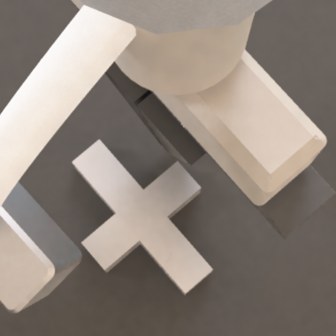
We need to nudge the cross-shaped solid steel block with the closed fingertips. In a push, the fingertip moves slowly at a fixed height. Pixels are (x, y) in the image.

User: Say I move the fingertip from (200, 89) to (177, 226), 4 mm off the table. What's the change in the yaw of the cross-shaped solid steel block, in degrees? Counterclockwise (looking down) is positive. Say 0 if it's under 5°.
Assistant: -34
